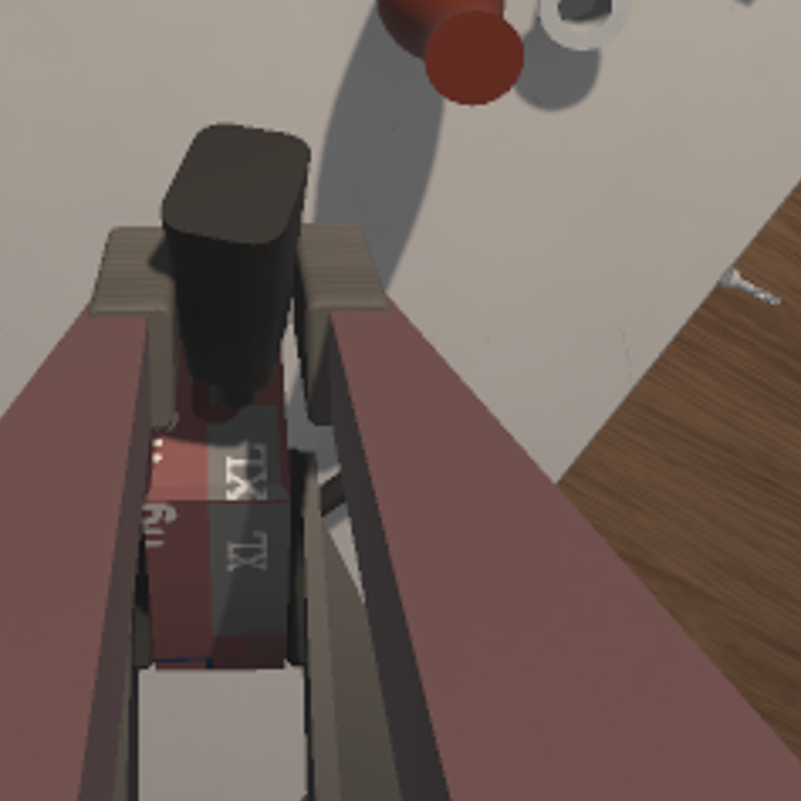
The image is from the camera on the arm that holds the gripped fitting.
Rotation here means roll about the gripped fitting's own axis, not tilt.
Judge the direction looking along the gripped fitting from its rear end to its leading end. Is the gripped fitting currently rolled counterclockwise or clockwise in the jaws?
clockwise
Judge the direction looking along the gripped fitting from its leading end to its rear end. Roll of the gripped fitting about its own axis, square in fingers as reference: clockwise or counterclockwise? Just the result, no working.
counterclockwise
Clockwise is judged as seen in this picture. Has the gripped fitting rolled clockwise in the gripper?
yes
